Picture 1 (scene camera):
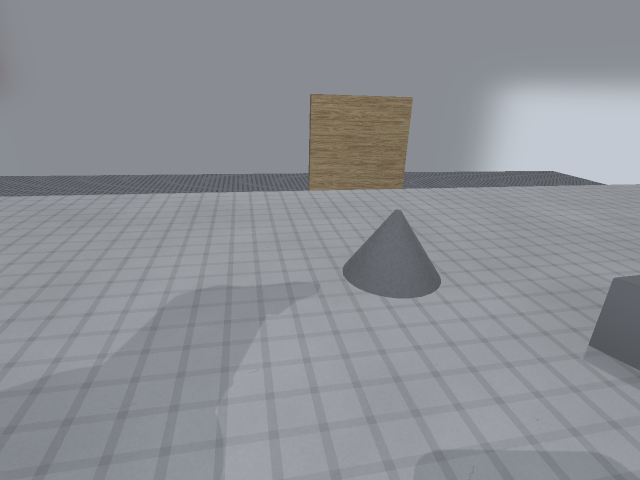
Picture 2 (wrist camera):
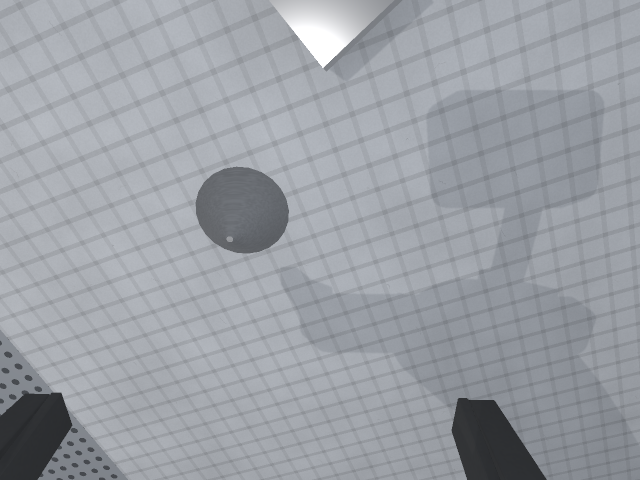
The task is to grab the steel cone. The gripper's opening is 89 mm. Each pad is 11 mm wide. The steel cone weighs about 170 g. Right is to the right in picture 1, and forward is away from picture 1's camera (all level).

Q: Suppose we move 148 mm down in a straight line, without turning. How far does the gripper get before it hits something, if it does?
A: About 126 mm
